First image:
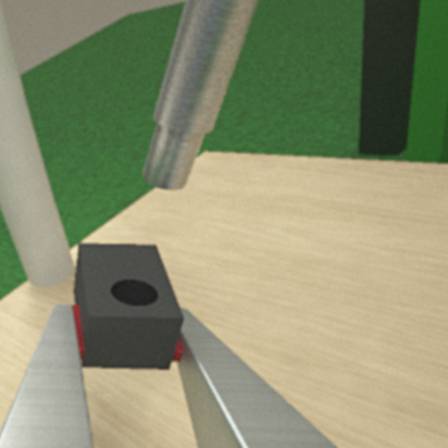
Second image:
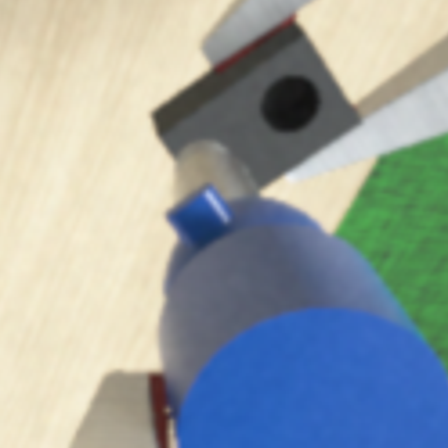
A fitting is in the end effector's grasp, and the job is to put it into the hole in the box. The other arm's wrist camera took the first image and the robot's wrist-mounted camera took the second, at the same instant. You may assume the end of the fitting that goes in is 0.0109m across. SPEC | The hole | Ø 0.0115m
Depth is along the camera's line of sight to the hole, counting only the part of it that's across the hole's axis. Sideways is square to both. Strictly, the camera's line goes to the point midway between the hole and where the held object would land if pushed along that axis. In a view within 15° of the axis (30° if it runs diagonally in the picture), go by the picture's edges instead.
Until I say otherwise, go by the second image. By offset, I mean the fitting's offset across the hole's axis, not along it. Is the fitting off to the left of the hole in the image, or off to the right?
It's off to the left.
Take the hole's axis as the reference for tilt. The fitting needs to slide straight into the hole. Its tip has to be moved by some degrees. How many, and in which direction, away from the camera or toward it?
6 degrees, toward the camera.
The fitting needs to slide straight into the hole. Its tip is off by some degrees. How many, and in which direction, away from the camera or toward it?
6 degrees, away from the camera.
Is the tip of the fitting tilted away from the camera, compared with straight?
Yes
